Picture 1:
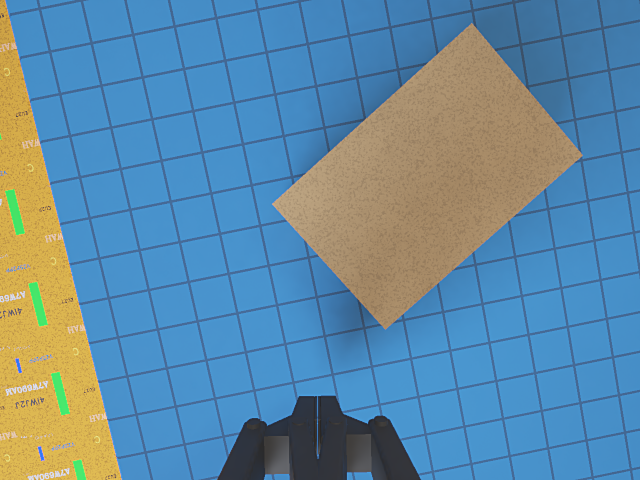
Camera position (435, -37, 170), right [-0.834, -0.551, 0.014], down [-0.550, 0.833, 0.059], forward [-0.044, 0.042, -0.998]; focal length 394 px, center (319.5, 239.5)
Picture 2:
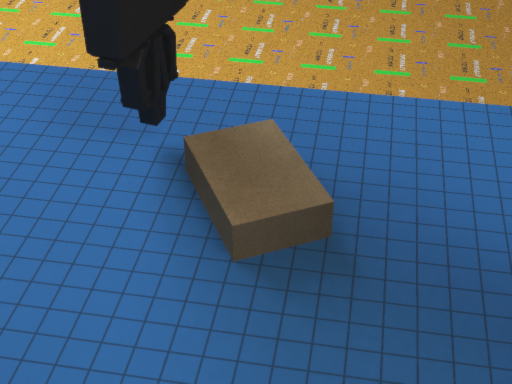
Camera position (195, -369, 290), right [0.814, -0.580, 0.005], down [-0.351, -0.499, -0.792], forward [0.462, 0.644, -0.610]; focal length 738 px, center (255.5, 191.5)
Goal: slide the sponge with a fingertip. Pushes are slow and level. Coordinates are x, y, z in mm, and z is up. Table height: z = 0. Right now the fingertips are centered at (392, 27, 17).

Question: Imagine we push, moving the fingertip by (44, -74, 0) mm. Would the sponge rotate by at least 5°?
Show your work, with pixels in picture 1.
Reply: The push goes from (317, 411) to (326, 194).
In picture 1, it goes mostly up.
The center of mass is at (418, 182).
The push's line passes left of the center of mass.
Pushing up, left of the center of mass, turns it clockwise.
Answer: Yes
